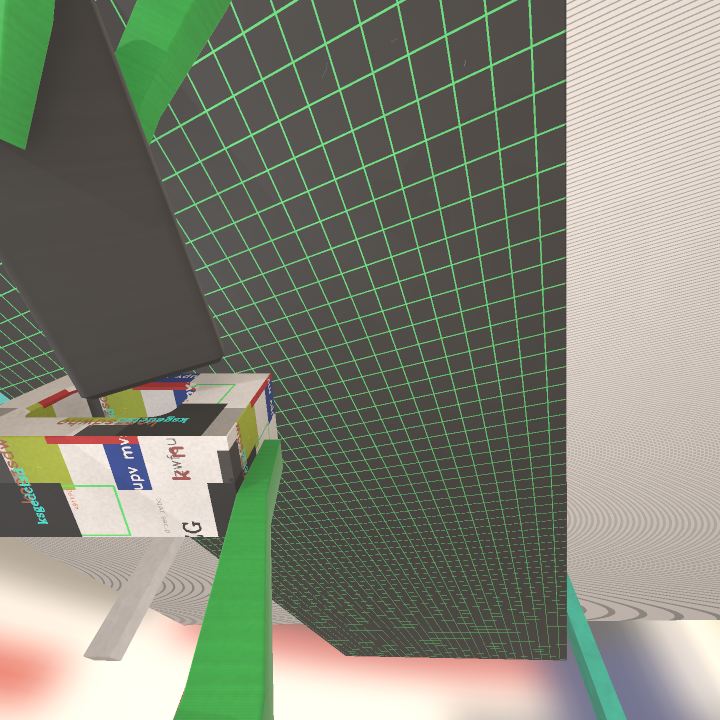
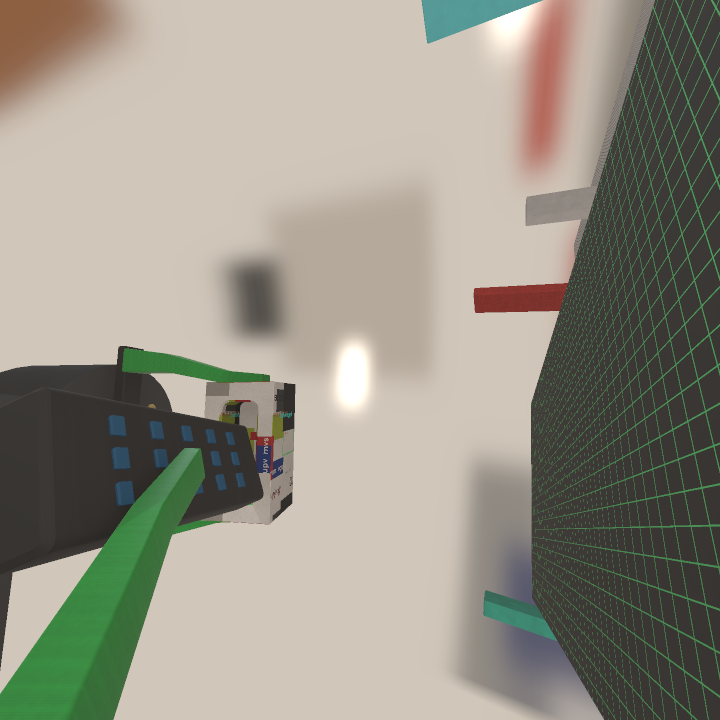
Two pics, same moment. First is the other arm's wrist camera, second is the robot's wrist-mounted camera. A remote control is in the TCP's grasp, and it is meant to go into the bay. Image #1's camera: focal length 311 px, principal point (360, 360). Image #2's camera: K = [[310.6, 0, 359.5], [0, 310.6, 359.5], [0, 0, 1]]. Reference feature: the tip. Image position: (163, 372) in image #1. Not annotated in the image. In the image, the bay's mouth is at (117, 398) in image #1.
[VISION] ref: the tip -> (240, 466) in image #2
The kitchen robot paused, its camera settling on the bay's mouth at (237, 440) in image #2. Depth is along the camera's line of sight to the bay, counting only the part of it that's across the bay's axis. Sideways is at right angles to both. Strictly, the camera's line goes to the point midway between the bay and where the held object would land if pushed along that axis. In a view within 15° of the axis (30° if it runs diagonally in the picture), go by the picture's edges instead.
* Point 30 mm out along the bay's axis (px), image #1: (80, 277)
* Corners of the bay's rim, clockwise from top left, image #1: (15, 415), (78, 384), (200, 384), (164, 415)
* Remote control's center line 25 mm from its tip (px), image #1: (118, 277)
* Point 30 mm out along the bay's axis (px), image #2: (192, 451)
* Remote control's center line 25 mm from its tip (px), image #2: (203, 467)
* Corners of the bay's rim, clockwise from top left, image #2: (221, 402), (256, 402), (253, 480), (217, 479)
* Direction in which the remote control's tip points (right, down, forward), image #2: [0.17, 0.30, 0.94]
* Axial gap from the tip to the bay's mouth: 5.0 mm
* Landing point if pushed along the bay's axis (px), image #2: (246, 463)
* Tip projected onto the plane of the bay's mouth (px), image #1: (167, 389)
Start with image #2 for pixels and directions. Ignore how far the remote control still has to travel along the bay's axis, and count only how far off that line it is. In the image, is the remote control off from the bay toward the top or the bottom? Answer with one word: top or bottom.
bottom
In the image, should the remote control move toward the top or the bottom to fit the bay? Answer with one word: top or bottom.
top
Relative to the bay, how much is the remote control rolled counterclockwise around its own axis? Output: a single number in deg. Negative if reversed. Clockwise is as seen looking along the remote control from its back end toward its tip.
24
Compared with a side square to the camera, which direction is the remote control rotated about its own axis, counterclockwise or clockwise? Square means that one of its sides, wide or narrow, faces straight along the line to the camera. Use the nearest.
Counterclockwise
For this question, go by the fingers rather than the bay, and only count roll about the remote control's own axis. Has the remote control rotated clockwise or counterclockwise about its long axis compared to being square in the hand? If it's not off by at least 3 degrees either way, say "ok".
Counterclockwise
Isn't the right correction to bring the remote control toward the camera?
No
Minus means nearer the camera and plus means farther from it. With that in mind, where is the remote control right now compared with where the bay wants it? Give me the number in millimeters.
-1.6 mm
